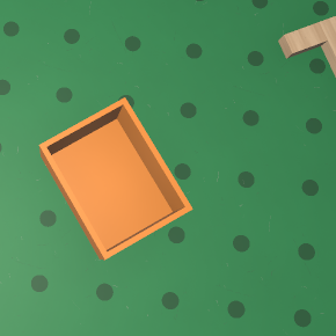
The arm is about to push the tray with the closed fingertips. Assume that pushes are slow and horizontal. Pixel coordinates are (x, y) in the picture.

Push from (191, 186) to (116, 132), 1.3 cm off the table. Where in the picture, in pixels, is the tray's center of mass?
(111, 181)

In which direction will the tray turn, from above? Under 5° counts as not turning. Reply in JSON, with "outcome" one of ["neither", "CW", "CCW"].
{"outcome": "CCW"}
